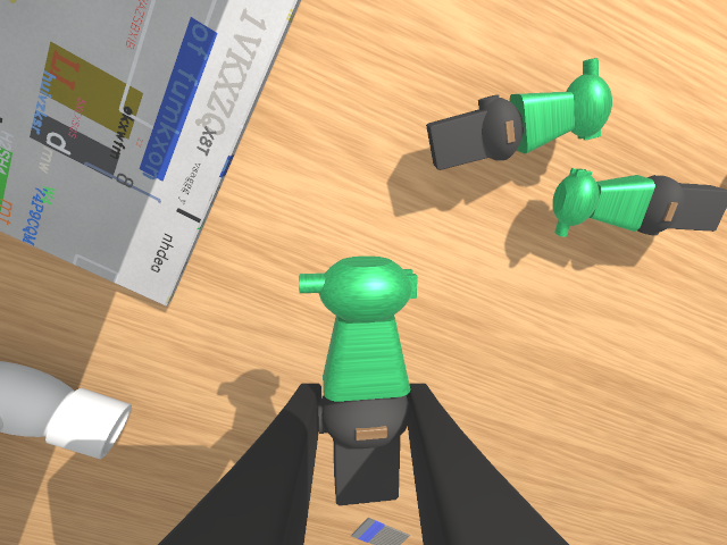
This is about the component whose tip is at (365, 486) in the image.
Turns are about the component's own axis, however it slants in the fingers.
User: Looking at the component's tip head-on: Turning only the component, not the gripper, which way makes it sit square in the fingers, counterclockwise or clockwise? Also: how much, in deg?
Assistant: 7° counterclockwise
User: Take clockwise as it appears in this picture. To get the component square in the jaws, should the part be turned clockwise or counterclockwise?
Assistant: Clockwise
